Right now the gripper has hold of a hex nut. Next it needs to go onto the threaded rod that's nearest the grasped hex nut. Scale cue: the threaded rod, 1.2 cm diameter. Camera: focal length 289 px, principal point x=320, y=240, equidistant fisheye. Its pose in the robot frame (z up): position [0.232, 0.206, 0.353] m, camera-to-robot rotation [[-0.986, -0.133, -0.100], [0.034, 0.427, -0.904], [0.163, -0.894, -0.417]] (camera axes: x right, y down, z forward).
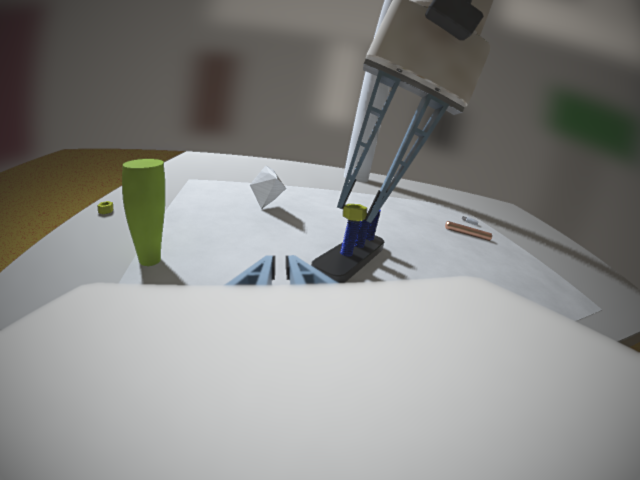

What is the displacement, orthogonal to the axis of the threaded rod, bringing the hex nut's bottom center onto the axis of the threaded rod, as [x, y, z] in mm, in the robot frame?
[-0.1, 0.9, 0.0]
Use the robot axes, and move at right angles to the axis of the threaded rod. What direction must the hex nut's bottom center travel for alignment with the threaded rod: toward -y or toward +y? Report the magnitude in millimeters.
Hard to tell from this view: probably between 8.0 mm -y and 3.0 mm +y. A closer look or another angle would help.
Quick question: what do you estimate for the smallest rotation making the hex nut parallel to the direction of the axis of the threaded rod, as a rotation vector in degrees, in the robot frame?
[-2, -5, 0]
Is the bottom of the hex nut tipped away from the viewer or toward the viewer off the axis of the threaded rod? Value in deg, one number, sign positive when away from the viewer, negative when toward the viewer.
-1
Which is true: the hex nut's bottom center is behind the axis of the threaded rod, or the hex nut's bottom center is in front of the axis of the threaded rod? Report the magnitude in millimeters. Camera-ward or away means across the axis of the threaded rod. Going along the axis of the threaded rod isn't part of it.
Can't tell exactly from this view: probably between 4.0 mm in front and 8.0 mm behind. A closer look or another angle would help.
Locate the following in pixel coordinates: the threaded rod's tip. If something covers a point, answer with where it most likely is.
x=353, y=220
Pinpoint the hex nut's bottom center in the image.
x=354, y=217
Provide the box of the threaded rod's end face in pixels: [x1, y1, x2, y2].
[347, 217, 360, 222]
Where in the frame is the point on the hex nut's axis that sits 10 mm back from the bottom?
x=355, y=206
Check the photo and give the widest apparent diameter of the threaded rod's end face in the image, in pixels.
13
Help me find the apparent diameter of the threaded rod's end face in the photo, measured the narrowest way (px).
4
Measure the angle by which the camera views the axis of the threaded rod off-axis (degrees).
71
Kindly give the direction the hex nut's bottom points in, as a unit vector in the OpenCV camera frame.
[-0.07, 0.92, 0.39]
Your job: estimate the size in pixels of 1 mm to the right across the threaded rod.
1.1
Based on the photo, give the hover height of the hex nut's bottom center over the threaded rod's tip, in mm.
2.5
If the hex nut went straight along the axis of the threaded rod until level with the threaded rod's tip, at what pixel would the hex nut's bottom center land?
x=353, y=219
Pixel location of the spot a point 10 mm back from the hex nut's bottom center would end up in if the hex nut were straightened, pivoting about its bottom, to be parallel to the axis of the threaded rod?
x=356, y=207
